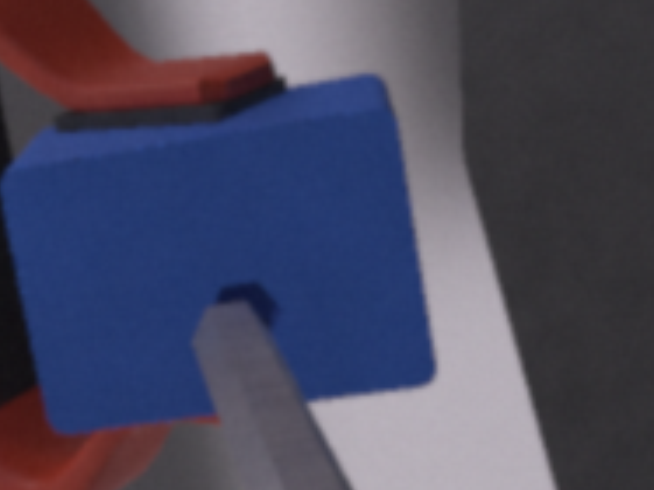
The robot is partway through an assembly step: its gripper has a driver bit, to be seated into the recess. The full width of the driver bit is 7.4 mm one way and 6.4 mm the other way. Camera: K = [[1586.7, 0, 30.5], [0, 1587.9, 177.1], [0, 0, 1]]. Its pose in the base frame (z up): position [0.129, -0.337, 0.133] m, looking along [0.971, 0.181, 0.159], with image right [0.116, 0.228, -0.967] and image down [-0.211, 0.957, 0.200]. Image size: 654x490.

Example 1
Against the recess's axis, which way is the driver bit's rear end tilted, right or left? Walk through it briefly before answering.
Leading end at [229, 335]
30 mm back along its center line: [279, 447]
If it were straight, that would be at [212, 458]
The difference has a component of 65.3 px right
At about 13.2 px/mm, that's 65.3 / 13.2 = 4.9 mm
Its rear end leans asin(4.9 / 30) = 9° that way, so its leading end points left
Answer: right
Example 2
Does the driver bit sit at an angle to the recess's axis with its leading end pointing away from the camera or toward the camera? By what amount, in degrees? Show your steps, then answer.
Leading end at [229, 335]
30 mm back along its center line: [279, 447]
If it were straight, that would be at [212, 458]
The difference has a component of 18.3 px toward the camera
At about 12.19 px/mm, that's 18.3 / 12.19 = 1.5 mm
Its rear end leans asin(1.5 / 30) = 3° that way, so its leading end points away from the camera
Answer: 3 deg away
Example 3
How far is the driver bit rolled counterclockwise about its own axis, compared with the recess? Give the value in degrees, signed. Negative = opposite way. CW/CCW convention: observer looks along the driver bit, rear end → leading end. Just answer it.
-3
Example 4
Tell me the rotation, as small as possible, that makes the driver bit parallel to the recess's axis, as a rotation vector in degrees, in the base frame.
[0, 10, 0]
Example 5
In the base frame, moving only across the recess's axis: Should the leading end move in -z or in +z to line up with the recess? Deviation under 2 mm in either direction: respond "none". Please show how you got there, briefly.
Move right ≈ 1.3 mm, along [-0.05, 0.32, -0.95]
Move away from the camera ≈ 4.7 mm, along [0.02, 0.95, 0.32]
z: 1.3 × -0.95 + 4.7 × 0.32 = 0.3 mm
Answer: none
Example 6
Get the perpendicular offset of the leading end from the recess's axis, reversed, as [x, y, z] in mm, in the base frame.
[0.0, 4.9, 0.3]
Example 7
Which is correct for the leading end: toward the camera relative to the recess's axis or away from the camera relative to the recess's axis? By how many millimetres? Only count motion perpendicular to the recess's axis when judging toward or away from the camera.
4.7 mm toward
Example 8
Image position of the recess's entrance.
[245, 314]
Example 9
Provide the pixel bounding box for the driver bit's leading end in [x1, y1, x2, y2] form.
[198, 305, 261, 364]
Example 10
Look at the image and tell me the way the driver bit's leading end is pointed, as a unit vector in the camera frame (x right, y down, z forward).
[0.00, -0.19, 0.98]
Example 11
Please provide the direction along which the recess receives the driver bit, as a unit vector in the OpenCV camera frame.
[0.16, -0.22, 0.96]
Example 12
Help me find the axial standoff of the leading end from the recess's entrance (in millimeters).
21.7
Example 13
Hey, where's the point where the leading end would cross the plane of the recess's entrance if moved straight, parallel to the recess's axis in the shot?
[238, 271]
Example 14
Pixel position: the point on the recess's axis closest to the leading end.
[237, 383]
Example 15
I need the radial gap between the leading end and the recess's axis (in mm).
4.9
